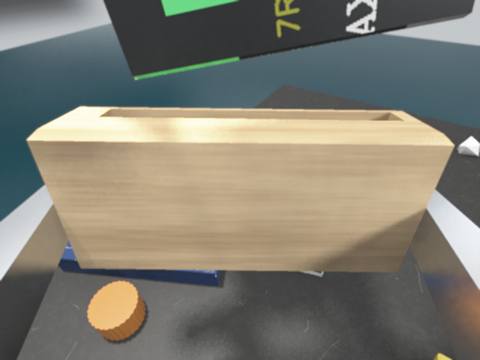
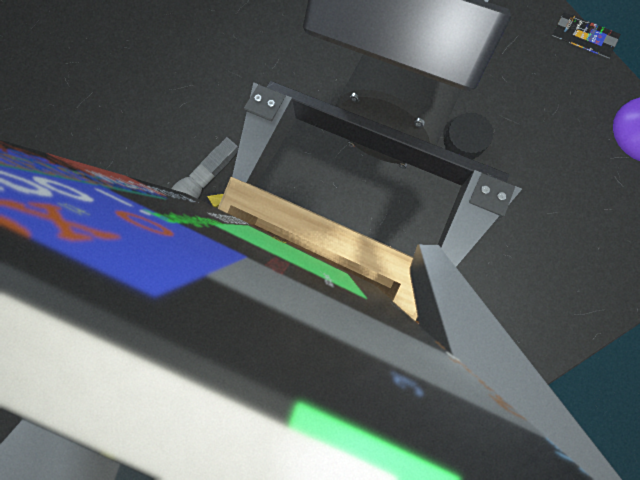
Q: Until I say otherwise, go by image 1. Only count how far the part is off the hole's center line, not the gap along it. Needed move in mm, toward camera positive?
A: 2.8 mm
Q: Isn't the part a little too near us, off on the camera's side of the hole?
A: No
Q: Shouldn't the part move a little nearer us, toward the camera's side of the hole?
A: Yes
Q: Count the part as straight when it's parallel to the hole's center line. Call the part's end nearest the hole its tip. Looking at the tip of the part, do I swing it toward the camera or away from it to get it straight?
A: Toward
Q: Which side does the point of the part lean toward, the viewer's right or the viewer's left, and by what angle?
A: The viewer's right, 10.4°
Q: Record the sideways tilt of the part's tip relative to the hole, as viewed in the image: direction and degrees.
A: Right, 10.4°
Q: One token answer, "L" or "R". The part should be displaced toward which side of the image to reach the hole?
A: L
